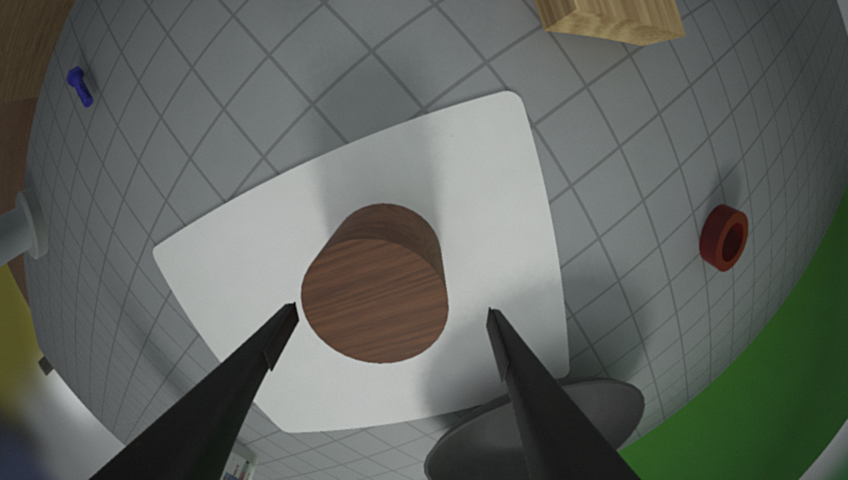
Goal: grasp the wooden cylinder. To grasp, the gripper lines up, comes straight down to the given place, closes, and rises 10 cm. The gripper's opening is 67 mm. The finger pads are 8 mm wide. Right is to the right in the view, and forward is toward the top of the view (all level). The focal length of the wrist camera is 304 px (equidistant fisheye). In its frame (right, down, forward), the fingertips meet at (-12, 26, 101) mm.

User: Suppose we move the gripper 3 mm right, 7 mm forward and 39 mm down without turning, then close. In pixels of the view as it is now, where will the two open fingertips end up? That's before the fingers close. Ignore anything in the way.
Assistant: (332, 250) and (479, 253)

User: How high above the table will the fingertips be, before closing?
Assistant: 26 mm

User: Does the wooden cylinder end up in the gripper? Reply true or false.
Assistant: false

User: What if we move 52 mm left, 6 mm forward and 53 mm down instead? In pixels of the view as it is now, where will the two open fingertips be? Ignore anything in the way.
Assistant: (246, 241) and (362, 243)

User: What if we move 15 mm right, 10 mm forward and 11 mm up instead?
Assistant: (325, 305) and (544, 306)
